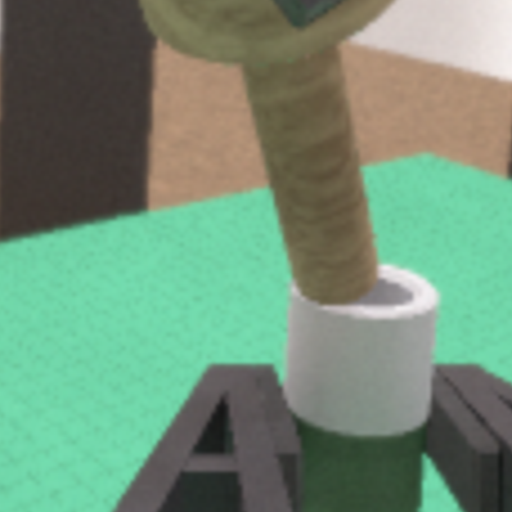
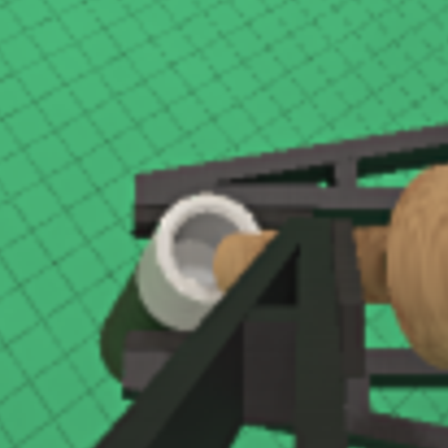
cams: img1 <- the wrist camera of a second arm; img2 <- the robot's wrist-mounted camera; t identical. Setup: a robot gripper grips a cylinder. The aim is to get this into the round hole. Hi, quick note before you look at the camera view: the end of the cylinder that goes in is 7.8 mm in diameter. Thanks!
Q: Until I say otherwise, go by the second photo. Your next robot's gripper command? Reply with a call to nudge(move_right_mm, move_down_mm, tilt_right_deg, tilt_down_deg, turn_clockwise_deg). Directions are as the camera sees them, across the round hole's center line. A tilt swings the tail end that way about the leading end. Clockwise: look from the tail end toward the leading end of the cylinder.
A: nudge(-2.9, -3.0, -27, -14, 0)
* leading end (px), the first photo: (335, 271)
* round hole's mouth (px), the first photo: (363, 284)
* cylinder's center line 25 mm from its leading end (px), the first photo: (288, 54)
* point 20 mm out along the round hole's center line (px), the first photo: (379, 73)
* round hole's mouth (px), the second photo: (211, 245)
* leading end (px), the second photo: (238, 266)
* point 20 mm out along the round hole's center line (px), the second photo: (258, 178)
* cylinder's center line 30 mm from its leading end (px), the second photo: (435, 264)
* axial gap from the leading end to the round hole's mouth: 2.2 mm
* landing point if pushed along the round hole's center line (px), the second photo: (233, 272)
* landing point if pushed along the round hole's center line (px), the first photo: (334, 294)
